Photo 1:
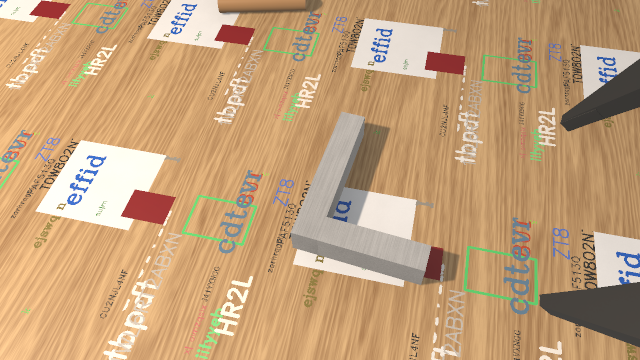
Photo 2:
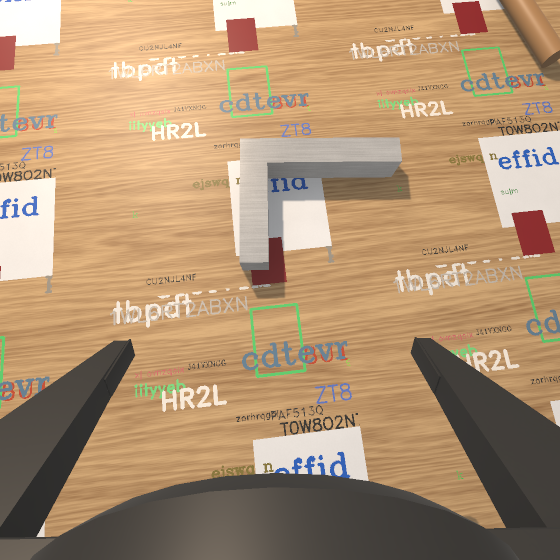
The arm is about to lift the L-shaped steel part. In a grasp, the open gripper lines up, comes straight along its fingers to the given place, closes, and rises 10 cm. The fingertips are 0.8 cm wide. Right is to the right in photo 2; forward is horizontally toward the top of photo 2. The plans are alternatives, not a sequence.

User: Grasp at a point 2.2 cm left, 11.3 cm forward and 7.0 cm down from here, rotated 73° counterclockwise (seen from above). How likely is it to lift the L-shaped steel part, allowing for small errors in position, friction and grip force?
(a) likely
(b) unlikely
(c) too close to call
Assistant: b

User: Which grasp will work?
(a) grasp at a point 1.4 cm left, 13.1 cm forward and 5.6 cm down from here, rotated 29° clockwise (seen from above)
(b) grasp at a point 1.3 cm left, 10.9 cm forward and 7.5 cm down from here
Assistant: (b)

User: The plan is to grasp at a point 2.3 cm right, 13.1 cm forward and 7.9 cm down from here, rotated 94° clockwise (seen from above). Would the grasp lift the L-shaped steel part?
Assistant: Yes

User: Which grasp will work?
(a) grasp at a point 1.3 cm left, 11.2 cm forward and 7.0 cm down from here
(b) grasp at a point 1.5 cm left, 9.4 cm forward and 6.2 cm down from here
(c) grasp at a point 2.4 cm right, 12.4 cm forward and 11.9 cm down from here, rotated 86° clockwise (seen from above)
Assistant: (a)

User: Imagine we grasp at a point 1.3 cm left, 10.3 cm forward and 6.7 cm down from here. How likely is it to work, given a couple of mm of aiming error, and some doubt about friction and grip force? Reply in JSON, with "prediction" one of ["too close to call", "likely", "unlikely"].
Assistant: {"prediction": "too close to call"}

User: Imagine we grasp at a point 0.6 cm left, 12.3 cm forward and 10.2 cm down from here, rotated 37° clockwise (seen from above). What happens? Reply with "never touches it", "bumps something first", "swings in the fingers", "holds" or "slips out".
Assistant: bumps something first
